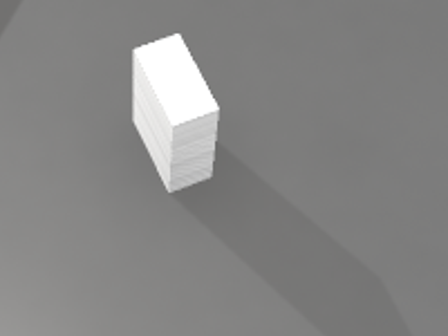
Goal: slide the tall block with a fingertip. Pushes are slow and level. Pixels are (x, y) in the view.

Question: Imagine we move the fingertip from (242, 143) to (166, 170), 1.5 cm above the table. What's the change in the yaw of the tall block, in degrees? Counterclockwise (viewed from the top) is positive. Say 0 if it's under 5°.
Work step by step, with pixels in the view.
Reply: In the view, it goes mostly left.
The center of mass is at (173, 115). Projected to the push's height, it's at (172, 133).
The push's line passes below the center of mass.
Pushing left, below the center of mass, turns it clockwise.
Answer: -48
